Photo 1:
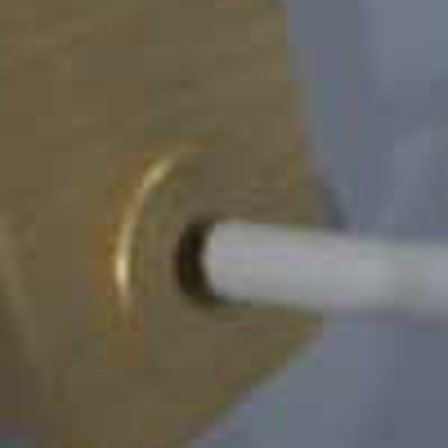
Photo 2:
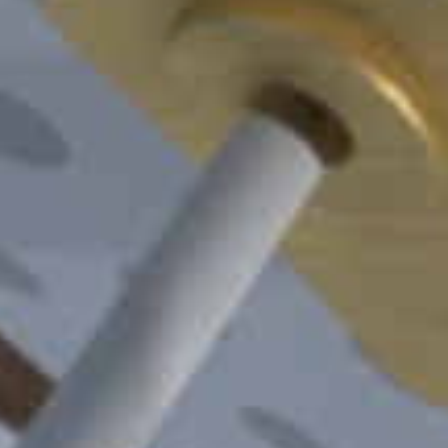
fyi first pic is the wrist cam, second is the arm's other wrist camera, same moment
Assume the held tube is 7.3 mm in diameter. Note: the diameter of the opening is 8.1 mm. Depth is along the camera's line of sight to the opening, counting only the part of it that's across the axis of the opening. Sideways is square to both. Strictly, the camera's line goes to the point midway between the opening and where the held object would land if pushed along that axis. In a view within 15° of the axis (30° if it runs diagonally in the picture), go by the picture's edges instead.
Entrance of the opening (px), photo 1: [208, 263]
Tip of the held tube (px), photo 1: [227, 258]
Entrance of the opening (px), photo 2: [297, 125]
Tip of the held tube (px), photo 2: [278, 145]
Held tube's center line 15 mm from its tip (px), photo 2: [176, 301]
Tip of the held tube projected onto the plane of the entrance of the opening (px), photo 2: [286, 127]
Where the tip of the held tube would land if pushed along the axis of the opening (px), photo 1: [216, 255]
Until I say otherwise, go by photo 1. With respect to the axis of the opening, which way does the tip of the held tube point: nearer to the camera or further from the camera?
Nearer
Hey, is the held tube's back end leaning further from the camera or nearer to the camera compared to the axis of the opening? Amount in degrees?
8° further
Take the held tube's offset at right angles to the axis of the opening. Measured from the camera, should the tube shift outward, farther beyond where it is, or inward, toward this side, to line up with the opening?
Inward
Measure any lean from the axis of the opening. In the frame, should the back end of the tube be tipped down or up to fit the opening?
down
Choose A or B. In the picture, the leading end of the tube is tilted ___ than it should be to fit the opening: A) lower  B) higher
A
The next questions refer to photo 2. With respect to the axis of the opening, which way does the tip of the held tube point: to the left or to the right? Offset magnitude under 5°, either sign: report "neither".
Right
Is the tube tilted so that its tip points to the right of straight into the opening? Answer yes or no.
yes
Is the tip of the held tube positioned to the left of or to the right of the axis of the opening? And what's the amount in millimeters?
0.6 mm left
